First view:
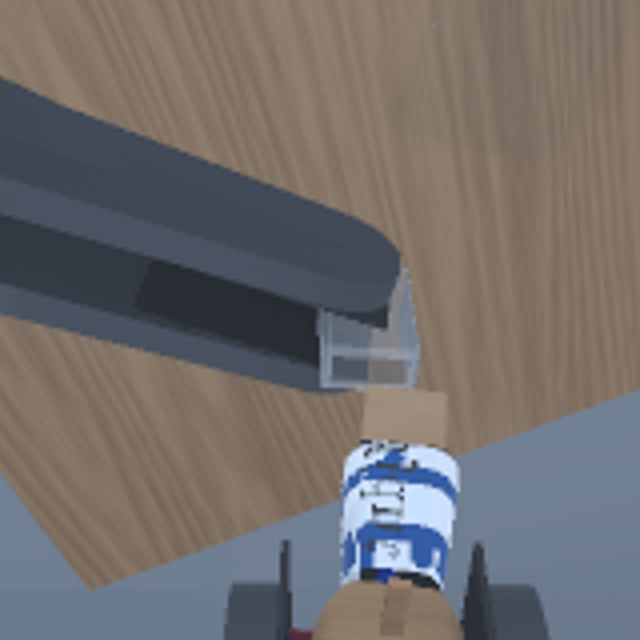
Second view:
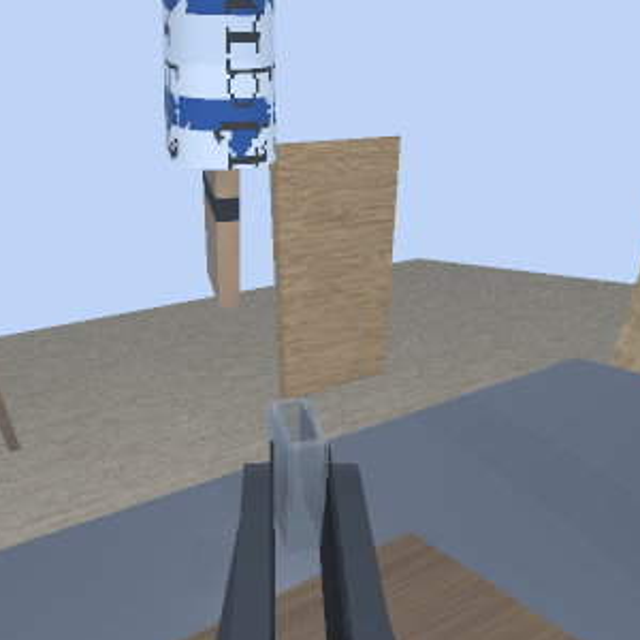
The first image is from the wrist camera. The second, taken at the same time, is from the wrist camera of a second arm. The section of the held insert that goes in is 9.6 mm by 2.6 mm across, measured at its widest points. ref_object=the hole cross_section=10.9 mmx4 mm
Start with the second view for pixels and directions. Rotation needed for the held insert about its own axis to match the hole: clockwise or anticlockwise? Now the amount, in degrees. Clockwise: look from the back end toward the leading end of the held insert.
Clockwise, 1°

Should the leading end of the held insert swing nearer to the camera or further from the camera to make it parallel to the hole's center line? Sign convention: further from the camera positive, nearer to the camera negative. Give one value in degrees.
-6

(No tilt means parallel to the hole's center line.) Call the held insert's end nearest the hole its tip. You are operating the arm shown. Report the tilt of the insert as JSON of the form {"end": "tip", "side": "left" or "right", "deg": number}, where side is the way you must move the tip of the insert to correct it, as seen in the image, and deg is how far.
{"end": "tip", "side": "right", "deg": 4}

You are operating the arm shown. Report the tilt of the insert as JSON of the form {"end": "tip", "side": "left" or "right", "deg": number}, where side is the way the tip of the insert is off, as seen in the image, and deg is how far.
{"end": "tip", "side": "left", "deg": 4}

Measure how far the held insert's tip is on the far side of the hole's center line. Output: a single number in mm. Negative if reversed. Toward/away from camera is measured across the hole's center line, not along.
0.2
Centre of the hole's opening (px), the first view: [370, 370]
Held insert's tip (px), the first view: [405, 397]
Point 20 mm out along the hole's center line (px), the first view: [378, 459]
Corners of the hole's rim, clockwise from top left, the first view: [332, 356], [410, 359], [406, 384], [330, 381]
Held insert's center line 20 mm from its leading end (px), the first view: [397, 514]
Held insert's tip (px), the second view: [222, 289]
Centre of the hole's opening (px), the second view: [297, 420]
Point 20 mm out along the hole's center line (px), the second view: [299, 291]
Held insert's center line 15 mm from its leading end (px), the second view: [219, 153]
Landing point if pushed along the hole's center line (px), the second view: [234, 421]
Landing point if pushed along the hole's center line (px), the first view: [393, 306]

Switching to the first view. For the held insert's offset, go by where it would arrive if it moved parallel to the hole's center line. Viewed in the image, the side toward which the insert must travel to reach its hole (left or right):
Left
